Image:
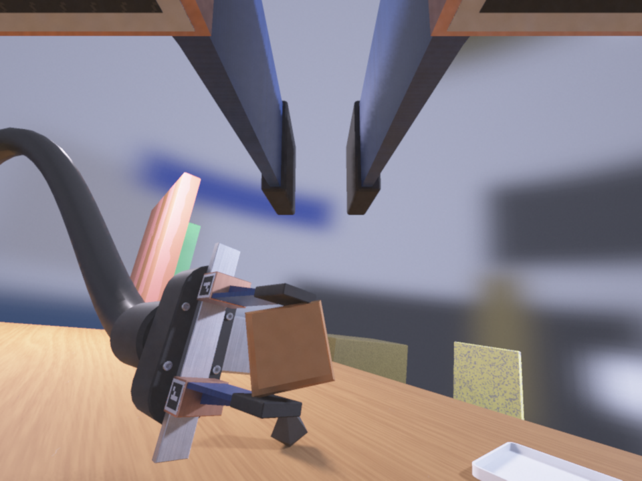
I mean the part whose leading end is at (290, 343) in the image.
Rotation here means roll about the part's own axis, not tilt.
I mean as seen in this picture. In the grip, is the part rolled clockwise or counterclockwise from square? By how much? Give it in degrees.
counterclockwise, 18°
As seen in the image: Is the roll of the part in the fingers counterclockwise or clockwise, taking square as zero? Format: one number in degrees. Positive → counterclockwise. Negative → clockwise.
18
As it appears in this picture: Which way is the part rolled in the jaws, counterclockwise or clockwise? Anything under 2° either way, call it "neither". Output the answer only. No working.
counterclockwise
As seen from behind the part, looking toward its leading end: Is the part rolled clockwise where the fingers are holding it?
yes
